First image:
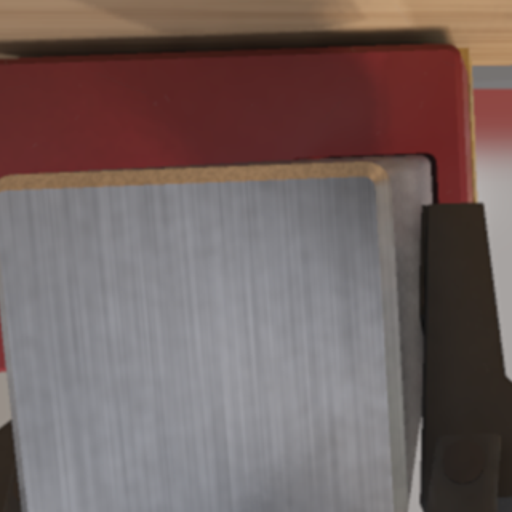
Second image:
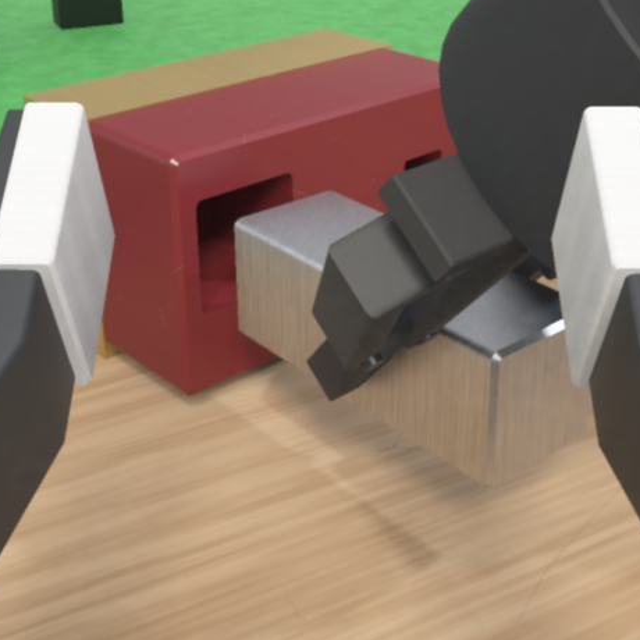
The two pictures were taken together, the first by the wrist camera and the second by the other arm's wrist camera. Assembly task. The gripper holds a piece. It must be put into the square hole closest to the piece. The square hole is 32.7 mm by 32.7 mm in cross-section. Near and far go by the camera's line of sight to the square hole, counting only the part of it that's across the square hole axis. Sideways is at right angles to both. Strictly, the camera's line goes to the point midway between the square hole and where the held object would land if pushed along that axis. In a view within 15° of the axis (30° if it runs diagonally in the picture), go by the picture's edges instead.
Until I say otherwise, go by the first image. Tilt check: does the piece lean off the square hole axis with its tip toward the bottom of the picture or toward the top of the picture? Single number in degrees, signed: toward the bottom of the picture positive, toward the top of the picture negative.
+1

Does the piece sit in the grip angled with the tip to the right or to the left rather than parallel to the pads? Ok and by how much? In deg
Left, 3°

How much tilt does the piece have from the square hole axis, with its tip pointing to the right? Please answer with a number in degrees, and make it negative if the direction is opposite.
-3

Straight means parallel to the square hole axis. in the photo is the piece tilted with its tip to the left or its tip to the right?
left

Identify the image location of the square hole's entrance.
(366, 228)

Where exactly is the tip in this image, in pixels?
(353, 237)

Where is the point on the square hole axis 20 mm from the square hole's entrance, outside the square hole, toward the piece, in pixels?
(349, 240)

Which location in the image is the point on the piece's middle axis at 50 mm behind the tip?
(301, 281)

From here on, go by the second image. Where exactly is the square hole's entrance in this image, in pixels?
(247, 242)

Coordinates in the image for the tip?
(284, 259)

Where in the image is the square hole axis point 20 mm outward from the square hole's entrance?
(296, 265)

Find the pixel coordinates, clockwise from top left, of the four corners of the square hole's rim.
(195, 201), (292, 171), (295, 278), (202, 315)

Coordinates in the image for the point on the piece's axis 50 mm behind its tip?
(416, 330)

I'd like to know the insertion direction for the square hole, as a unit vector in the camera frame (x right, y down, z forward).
[-0.68, -0.27, 0.68]

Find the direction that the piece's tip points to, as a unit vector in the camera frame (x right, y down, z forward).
[-0.64, -0.29, 0.71]

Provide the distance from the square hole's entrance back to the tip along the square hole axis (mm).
15.4 mm

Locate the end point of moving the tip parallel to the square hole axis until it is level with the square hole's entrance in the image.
(247, 242)

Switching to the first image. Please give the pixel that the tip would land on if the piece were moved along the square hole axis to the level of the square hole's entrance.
(366, 228)

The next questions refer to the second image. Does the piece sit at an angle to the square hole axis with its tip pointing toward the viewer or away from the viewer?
Away

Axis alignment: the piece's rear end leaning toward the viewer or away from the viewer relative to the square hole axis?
Toward
